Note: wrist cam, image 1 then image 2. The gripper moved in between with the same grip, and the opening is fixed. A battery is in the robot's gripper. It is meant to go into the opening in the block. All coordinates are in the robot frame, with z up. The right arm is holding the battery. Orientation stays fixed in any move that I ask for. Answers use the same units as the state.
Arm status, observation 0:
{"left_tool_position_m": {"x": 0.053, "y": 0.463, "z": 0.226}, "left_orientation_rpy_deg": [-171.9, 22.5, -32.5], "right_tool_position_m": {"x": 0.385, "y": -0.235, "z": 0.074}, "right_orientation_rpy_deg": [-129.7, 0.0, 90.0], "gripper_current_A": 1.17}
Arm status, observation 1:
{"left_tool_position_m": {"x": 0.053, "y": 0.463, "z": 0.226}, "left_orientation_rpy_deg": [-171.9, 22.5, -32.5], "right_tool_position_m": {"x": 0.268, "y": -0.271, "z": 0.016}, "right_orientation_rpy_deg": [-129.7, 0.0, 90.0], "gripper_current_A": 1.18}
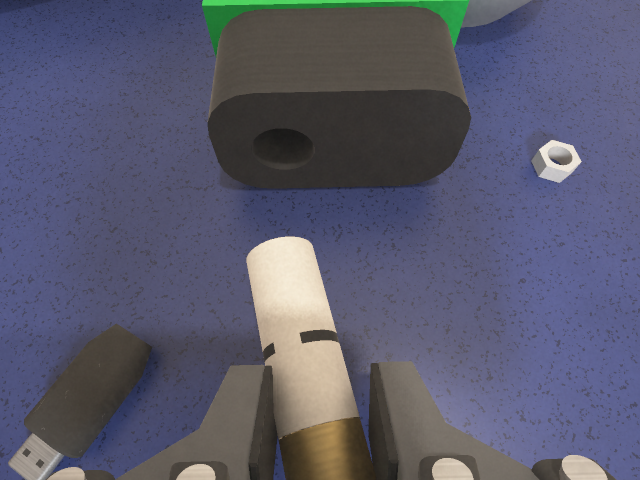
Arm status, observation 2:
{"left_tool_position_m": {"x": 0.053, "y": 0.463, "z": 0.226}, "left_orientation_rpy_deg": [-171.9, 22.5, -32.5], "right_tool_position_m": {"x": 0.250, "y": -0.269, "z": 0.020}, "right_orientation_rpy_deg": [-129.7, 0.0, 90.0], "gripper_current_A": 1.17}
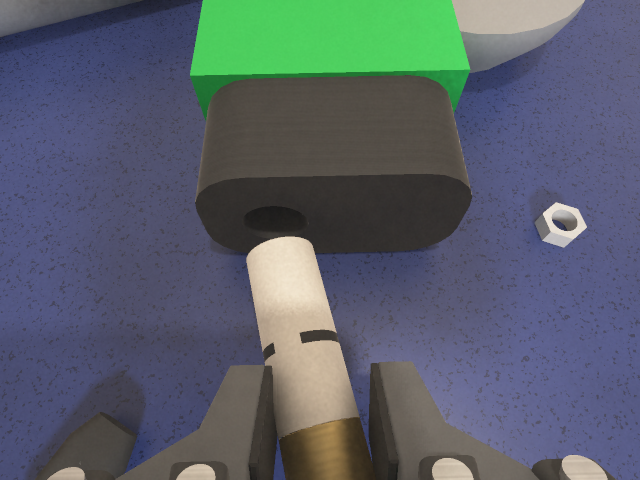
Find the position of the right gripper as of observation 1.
{"x": 0.268, "y": -0.271, "z": 0.016}
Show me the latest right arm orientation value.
[-129.7, 0.0, 90.0]
